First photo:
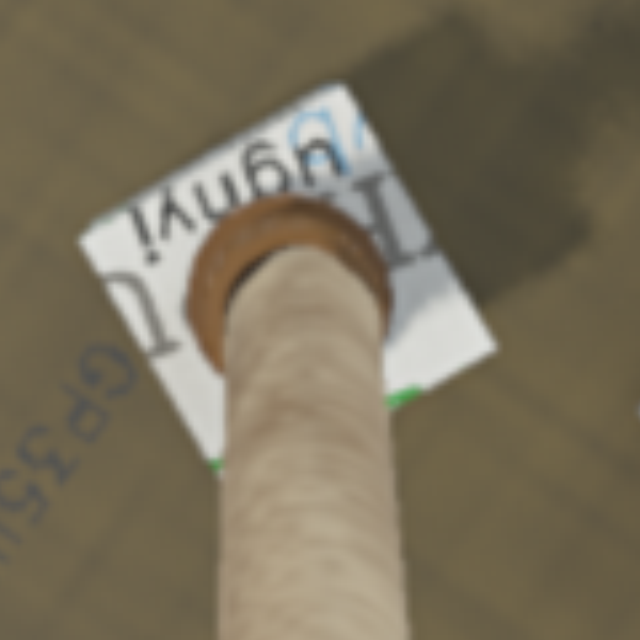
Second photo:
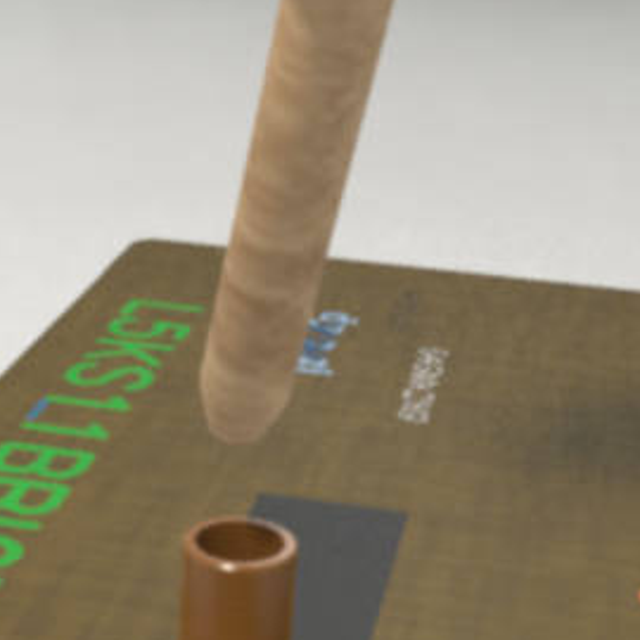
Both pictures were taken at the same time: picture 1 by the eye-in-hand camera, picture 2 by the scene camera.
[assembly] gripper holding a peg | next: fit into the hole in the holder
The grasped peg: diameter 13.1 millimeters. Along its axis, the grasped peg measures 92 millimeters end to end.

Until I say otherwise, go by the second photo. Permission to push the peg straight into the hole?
Not yet. Swing the peg's back end 8° left and 20° away from the camera, pivoting on its leading end. Shift the peg 1 mm right and 4 mm towards the camera. Then slide it straight in.
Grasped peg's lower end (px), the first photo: (301, 290)
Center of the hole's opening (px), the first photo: (295, 318)
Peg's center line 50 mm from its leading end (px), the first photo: (311, 595)
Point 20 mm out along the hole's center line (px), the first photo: (301, 337)
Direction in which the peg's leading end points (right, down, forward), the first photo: [0.01, -0.39, 0.92]
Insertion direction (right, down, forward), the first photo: [0.00, -0.03, 1.00]
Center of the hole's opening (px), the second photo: (240, 541)
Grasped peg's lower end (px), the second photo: (235, 425)
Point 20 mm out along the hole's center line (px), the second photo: (246, 415)
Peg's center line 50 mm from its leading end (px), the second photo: (304, 138)
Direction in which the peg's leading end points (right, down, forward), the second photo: [-0.15, 0.72, 0.67]
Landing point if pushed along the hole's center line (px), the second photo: (230, 529)
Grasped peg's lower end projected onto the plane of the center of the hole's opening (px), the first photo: (296, 276)

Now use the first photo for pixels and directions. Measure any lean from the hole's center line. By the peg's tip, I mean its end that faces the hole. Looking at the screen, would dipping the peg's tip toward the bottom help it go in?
Yes

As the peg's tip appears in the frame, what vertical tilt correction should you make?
Tip tilted down

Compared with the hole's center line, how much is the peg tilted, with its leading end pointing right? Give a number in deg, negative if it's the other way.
1

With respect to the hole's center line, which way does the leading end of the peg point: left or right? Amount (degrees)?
Right, 1°
